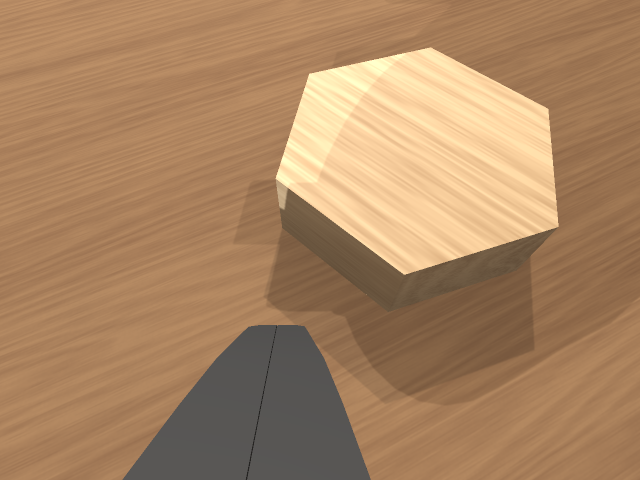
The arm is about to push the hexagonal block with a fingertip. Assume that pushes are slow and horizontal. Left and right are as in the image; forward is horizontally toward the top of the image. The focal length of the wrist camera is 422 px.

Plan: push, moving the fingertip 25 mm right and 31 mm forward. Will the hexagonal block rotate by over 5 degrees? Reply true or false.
false

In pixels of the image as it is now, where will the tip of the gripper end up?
(364, 230)
